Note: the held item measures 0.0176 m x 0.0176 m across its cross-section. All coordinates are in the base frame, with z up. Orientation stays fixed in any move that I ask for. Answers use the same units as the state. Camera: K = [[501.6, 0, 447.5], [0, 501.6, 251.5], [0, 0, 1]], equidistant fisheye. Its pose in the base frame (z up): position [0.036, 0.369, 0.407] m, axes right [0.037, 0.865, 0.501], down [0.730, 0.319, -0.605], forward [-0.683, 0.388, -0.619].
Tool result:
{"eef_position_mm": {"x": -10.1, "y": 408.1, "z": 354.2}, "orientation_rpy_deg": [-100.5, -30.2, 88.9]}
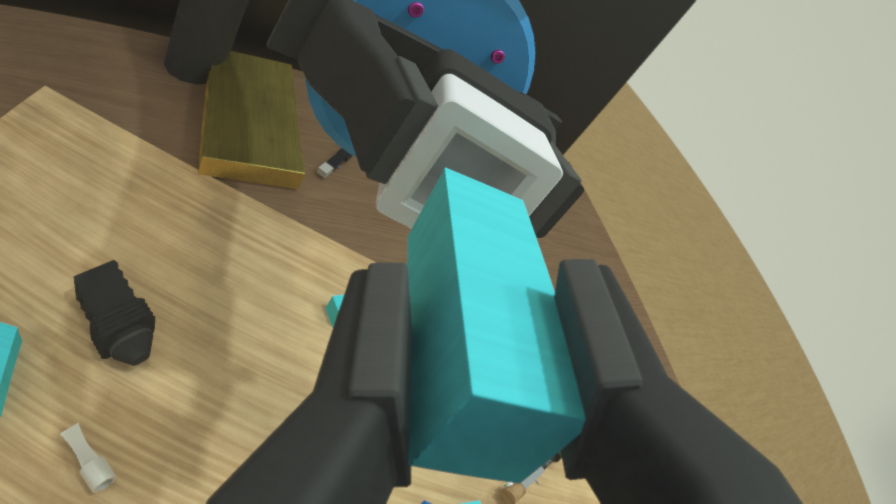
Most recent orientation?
[-100.5, -30.2, 88.9]
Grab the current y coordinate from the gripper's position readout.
408.1
